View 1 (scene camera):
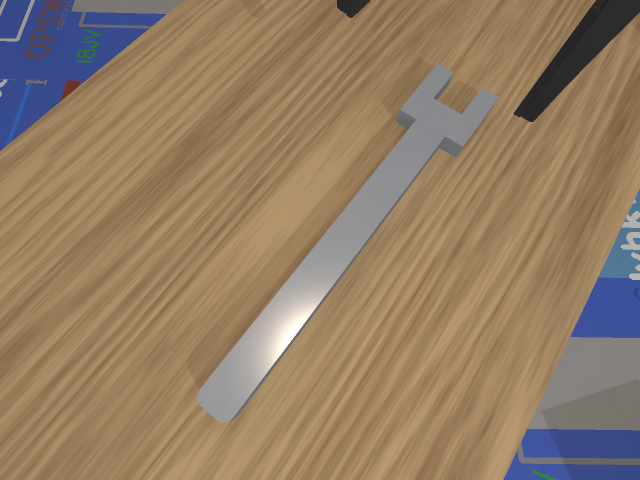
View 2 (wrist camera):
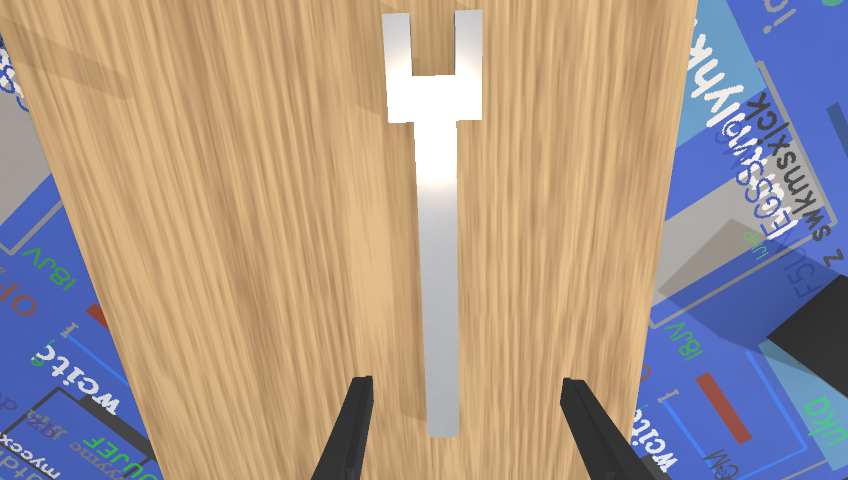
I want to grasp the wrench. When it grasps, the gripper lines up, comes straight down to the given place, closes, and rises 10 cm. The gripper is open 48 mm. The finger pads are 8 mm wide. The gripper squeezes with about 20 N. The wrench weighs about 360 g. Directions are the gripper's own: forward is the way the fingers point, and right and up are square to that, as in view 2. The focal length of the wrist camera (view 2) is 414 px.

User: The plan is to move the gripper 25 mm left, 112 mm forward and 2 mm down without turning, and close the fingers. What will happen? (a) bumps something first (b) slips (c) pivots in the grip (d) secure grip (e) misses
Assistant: a
